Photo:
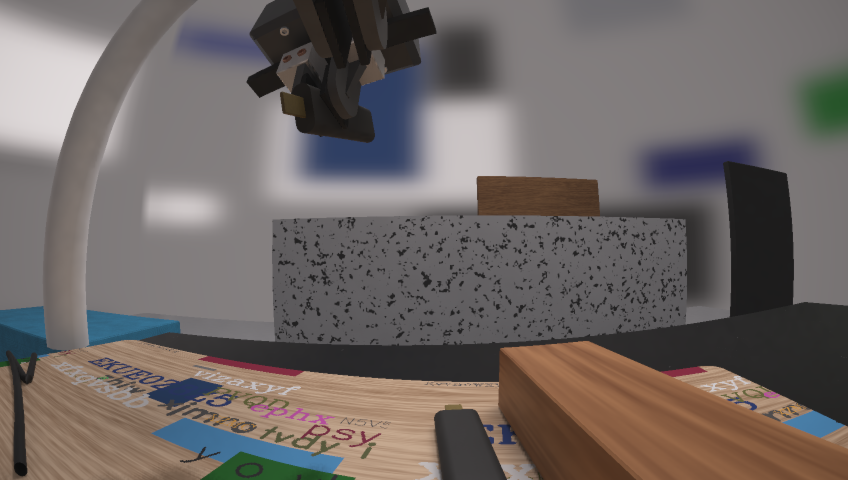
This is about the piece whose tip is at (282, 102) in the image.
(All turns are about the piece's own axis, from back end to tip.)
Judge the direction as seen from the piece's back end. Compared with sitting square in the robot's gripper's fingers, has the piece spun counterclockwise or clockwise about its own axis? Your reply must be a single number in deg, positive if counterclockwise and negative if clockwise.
+3

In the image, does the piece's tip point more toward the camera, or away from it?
toward
